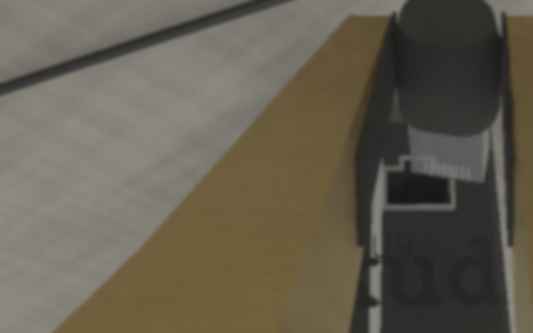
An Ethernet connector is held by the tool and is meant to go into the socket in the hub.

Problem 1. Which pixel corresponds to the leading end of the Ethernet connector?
(451, 159)

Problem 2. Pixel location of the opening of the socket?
(418, 187)

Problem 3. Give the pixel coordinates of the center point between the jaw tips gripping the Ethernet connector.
(449, 45)

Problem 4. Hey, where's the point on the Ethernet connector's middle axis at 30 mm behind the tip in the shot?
(447, 40)

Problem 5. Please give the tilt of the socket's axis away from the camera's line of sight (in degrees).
31°

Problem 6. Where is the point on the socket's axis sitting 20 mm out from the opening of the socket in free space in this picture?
(429, 123)

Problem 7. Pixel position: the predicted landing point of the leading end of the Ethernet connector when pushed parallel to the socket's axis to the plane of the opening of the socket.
(437, 226)

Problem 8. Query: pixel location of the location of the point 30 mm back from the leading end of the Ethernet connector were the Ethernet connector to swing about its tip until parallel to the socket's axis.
(475, 40)

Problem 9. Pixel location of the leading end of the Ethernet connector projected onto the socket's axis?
(429, 120)

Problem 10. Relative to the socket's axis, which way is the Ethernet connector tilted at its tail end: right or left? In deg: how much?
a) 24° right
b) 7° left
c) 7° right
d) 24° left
b

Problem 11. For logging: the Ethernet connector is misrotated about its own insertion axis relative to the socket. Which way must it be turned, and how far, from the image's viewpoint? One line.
counterclockwise 14 degrees

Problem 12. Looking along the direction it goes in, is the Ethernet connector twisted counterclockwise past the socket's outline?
No.

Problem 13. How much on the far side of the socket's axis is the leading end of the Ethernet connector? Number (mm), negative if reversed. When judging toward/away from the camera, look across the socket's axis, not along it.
-6.6

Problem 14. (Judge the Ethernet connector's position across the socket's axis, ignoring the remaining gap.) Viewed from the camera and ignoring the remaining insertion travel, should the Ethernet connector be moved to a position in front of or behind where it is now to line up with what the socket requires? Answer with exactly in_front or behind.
behind
